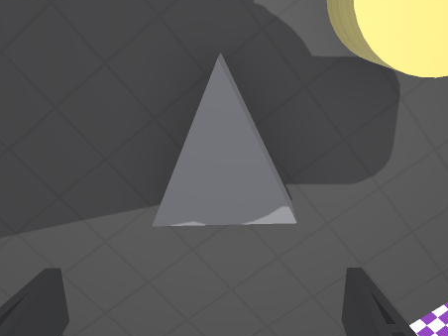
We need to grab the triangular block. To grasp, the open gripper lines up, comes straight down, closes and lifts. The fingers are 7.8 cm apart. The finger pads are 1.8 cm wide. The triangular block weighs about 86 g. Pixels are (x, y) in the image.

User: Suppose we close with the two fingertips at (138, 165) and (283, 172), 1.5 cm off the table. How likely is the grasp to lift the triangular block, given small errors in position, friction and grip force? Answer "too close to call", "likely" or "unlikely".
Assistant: too close to call
